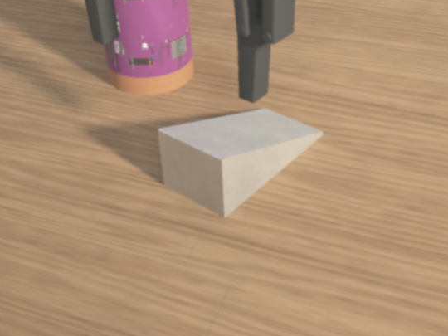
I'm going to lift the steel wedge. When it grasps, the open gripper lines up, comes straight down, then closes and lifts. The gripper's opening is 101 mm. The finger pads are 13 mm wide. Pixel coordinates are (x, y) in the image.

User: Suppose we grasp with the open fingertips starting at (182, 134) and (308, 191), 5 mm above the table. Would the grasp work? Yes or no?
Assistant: Yes
